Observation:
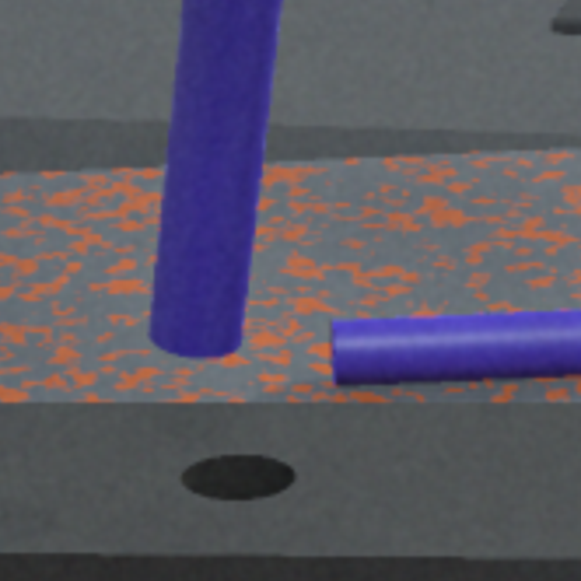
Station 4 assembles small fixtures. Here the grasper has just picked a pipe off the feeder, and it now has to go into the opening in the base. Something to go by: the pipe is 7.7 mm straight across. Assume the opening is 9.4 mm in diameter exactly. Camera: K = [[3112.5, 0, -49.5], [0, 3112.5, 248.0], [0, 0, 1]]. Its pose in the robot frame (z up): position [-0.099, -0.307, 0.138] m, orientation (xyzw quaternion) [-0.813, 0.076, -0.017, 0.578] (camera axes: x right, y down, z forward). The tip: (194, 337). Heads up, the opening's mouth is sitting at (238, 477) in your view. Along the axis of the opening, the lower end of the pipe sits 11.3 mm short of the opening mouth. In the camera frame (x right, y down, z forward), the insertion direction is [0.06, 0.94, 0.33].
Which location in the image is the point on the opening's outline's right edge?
(295, 475)
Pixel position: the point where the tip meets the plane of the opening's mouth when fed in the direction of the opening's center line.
(199, 463)
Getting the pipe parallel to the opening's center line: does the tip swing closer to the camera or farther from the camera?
closer
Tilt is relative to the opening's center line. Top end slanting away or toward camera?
toward
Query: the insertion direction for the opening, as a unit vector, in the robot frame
[0.00, 0.00, -1.00]
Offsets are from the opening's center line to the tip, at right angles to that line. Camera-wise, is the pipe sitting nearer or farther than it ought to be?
farther
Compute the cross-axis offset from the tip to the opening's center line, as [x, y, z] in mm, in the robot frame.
[2.5, -3.5, 0.0]
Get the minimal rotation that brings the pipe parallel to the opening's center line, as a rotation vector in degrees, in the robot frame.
[-7, -6, 0]
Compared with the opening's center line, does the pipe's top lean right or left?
right
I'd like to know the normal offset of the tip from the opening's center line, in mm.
4 mm
